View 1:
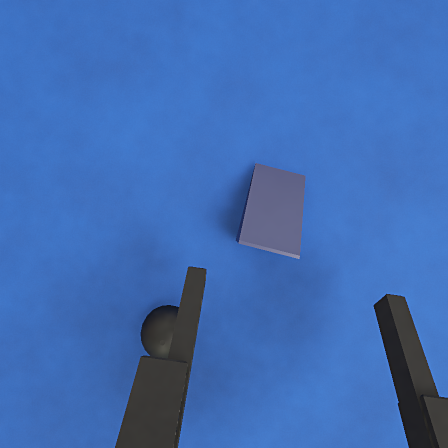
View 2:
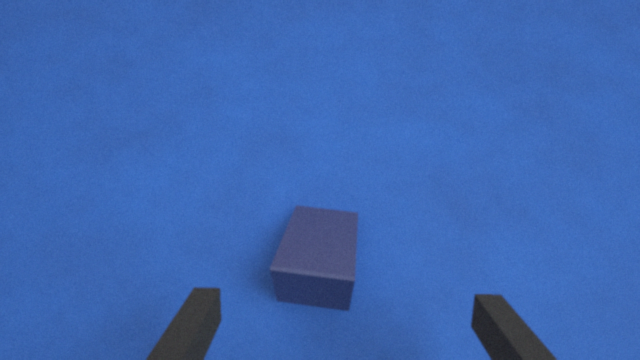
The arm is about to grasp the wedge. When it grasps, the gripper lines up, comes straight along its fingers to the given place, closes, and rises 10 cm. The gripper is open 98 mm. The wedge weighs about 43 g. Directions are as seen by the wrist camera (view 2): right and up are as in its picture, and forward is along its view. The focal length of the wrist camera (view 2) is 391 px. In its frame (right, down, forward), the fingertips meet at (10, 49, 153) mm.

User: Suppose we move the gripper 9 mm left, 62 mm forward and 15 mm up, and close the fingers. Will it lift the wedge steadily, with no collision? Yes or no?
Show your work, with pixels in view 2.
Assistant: Open fingertips: (233, 241) and (411, 245)
Their height above the table: 9 mm
Way in: clear.
The fingers overlap it by 45 mm from their tips.
Width at the pads: 40 mm
Once gripped, the pads press on it head-on.
Weight: about 43 g
Center of mass: (318, 258)
The pads can hold that.
Answer: Yes
